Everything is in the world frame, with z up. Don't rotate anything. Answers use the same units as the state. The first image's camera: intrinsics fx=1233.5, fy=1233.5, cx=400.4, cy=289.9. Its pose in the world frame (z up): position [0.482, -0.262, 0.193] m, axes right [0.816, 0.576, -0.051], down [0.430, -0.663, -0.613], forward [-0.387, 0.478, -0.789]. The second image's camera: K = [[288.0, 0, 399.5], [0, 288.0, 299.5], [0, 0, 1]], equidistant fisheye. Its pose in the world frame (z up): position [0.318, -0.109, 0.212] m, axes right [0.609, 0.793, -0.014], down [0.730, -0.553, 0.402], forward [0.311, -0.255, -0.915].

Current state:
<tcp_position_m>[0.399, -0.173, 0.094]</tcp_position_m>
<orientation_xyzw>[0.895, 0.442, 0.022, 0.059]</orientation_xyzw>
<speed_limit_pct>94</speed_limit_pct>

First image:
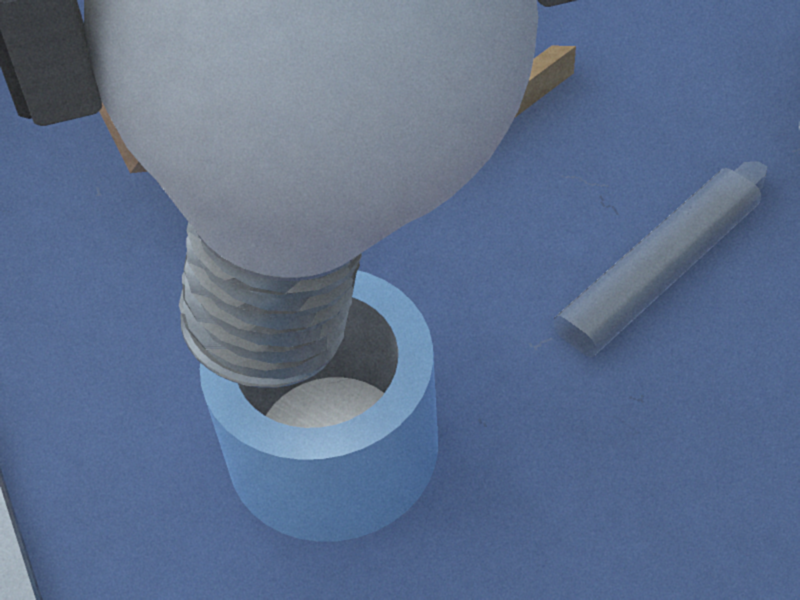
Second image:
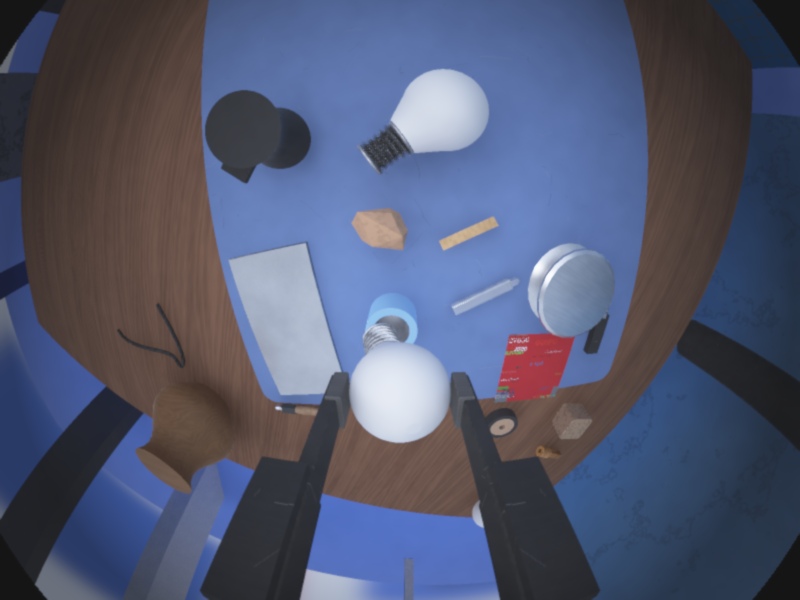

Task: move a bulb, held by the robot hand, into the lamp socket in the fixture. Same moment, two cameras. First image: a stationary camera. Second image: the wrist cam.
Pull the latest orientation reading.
[0.895, 0.442, 0.022, 0.059]

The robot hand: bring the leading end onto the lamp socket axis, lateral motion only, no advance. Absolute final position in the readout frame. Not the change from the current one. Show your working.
Now at [0.399, -0.173, 0.094]
Move by [0.005, 0.006, 0.000]
x: 0.399 + 0.005 = 0.404
y: -0.173 + 0.006 = -0.167
z: 0.094 + 0.000 = 0.094
=> [0.404, -0.167, 0.094]
